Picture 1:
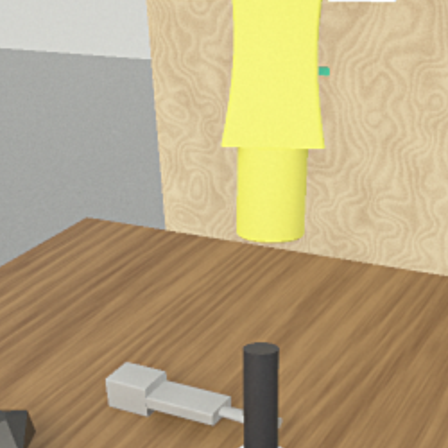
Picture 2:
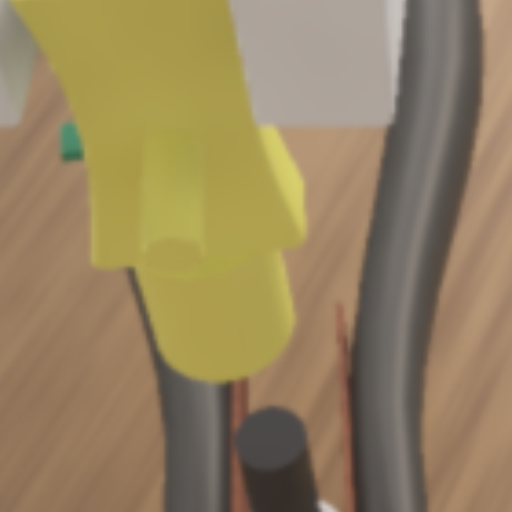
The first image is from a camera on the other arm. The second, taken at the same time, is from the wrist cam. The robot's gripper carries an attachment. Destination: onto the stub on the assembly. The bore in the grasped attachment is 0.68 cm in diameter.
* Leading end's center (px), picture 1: (270, 234)
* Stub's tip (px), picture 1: (260, 348)
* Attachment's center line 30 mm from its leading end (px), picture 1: (275, 35)
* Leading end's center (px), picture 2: (225, 326)
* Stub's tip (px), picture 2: (270, 437)
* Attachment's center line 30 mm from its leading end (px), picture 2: (164, 88)
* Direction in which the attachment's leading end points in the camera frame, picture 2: [0.00, 0.65, 0.76]
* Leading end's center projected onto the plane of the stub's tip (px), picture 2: (253, 444)
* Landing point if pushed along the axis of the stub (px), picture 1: (269, 347)
